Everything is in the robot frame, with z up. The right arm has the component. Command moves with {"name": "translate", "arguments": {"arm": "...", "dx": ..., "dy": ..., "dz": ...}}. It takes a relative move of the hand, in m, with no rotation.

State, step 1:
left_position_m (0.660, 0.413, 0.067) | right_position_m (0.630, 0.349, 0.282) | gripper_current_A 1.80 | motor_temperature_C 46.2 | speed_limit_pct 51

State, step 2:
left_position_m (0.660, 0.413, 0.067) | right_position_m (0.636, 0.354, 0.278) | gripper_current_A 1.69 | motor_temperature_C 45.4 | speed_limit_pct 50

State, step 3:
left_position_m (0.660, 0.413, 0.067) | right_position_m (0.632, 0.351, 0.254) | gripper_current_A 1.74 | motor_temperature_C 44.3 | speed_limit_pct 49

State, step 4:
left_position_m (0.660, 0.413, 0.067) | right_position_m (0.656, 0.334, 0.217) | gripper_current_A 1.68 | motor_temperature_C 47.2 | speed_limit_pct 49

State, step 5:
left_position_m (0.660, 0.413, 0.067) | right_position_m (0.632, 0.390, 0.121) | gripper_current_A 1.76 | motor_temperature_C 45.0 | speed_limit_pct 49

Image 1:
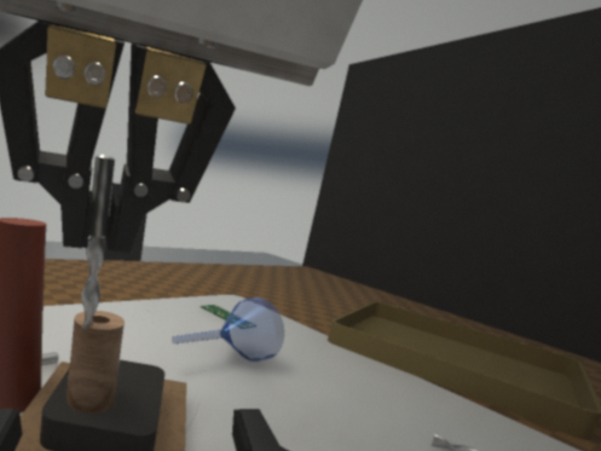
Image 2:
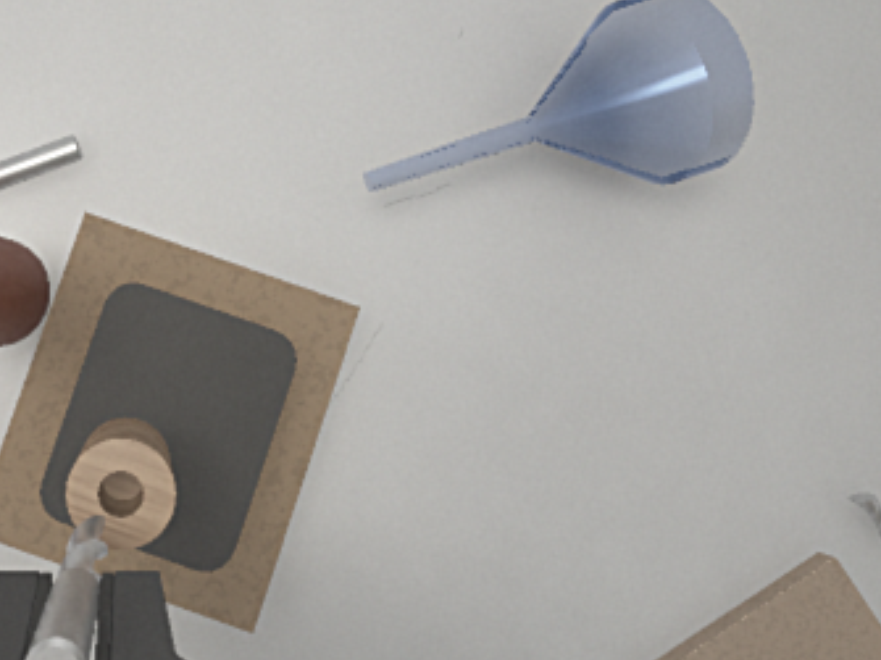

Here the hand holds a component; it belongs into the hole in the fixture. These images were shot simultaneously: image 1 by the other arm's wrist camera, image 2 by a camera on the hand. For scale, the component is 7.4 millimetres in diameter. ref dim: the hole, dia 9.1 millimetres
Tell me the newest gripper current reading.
1.76 A
